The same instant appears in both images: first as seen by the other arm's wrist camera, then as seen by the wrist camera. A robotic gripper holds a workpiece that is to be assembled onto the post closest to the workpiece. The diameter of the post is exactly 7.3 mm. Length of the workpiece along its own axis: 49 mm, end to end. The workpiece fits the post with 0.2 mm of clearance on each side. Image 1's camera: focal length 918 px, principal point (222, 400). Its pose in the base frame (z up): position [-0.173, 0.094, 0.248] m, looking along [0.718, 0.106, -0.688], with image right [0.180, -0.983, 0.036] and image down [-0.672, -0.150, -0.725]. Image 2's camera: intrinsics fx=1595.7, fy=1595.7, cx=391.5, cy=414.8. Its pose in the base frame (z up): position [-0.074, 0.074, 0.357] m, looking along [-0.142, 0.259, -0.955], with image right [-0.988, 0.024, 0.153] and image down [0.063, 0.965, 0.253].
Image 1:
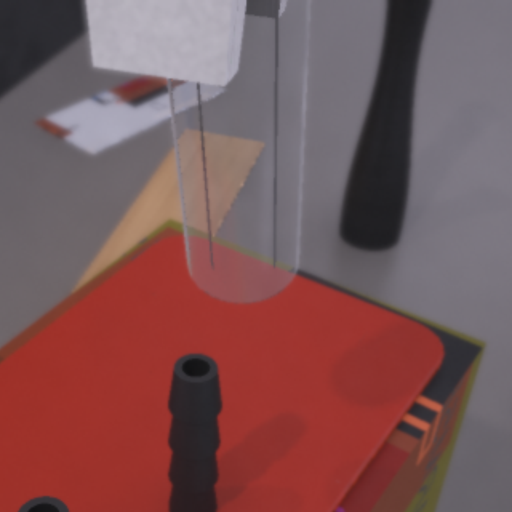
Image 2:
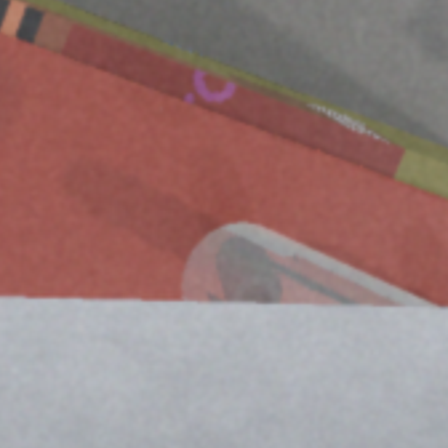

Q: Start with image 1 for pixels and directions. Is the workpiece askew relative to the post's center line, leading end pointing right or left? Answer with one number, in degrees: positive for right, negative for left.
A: 4

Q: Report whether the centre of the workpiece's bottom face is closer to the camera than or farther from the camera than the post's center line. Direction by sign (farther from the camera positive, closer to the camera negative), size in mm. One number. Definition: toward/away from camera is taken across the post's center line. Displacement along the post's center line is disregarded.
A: 2

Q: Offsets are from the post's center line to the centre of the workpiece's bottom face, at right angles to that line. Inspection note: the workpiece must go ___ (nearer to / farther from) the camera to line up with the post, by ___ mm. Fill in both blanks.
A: Nearer to, 2 mm

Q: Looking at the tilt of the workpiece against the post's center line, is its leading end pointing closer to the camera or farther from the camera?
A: farther
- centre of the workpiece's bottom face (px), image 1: (243, 260)
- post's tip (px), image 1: (195, 367)
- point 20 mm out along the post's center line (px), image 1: (198, 236)
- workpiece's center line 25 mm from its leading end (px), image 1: (237, 89)
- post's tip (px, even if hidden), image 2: (257, 299)
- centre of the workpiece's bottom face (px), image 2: (239, 283)
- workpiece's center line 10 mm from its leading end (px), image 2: (270, 300)
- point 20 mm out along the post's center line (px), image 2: (270, 334)
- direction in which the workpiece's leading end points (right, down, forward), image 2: [-0.41, -0.26, 0.88]
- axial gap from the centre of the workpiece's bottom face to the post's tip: 16 mm
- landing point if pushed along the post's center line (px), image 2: (231, 260)
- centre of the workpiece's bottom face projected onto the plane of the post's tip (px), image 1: (237, 359)
